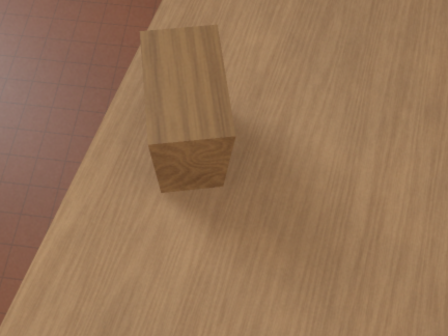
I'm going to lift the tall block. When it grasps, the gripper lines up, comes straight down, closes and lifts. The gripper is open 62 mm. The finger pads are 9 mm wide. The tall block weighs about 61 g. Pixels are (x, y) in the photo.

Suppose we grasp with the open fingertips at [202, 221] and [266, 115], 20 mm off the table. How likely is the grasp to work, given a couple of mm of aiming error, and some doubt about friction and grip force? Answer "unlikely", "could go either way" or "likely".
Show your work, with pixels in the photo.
Way in: clear.
The fingers overlap it by 41 mm from their tips.
They meet a corner or a slope.
That's too steep for friction to hold.
Answer: unlikely
